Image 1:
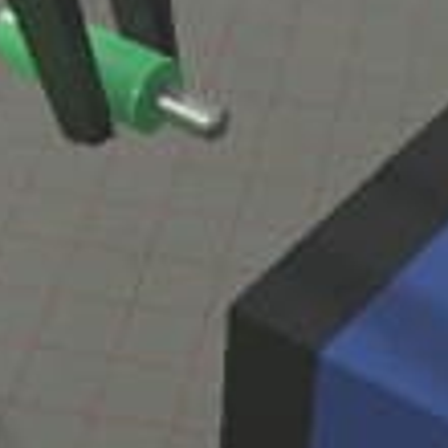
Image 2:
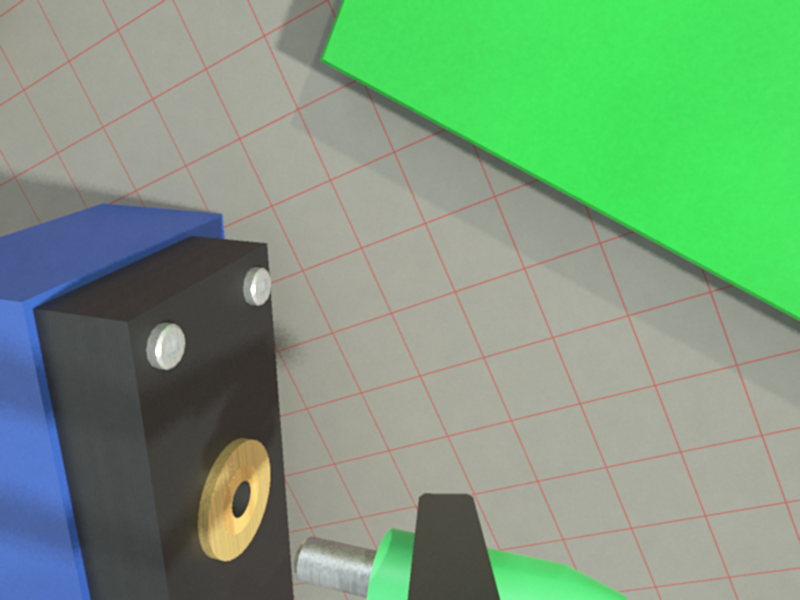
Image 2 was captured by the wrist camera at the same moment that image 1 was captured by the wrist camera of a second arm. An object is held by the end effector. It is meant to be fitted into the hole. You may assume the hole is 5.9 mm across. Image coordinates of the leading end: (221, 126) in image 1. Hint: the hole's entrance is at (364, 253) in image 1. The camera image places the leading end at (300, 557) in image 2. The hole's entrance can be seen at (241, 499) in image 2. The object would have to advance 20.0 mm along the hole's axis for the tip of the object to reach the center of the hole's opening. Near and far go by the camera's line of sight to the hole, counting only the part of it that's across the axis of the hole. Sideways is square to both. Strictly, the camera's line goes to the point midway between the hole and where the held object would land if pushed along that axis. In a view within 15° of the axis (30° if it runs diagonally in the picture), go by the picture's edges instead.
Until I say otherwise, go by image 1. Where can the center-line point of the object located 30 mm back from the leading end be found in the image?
(55, 50)
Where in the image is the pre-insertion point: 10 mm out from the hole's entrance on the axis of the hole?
(307, 225)
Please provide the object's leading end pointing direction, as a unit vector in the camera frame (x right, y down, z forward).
[0.84, 0.38, -0.39]
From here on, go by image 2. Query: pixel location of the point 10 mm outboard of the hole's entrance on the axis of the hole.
(298, 511)
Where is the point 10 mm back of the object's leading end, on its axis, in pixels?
(376, 574)
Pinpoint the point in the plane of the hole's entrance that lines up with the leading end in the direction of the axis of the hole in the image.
(163, 525)
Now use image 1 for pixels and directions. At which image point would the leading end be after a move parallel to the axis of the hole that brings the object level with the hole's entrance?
(342, 182)
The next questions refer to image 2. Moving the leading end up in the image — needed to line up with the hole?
Yes
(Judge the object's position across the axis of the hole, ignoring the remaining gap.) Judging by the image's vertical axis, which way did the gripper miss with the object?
Down
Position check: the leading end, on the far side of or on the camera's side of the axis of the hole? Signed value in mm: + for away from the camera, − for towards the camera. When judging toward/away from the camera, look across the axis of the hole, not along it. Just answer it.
-19.6
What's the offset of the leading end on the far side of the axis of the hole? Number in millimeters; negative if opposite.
-19.6
